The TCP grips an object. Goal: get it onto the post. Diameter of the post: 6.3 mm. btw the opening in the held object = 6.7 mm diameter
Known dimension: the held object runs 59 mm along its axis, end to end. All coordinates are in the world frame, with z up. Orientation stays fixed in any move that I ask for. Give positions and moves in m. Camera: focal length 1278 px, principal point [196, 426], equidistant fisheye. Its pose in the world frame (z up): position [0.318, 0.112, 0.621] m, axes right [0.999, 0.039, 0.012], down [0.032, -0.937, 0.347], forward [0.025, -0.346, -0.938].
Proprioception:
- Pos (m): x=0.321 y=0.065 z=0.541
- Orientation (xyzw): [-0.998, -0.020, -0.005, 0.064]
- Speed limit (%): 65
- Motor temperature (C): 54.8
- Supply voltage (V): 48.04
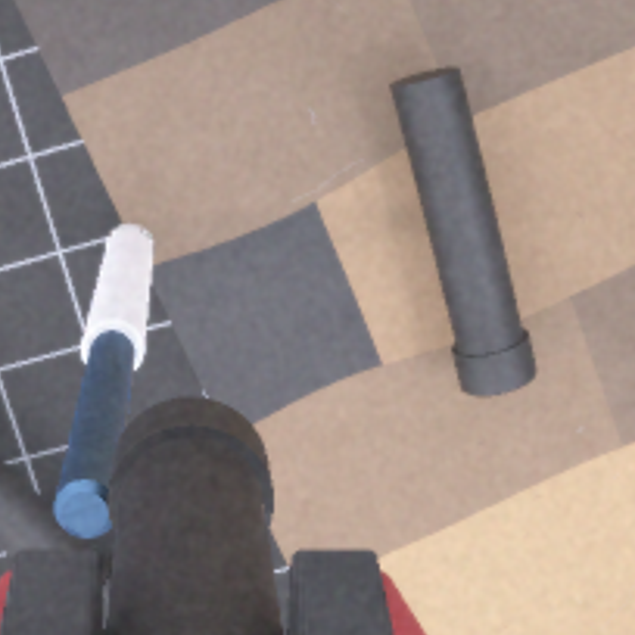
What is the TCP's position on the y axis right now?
0.065
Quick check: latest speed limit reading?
65%
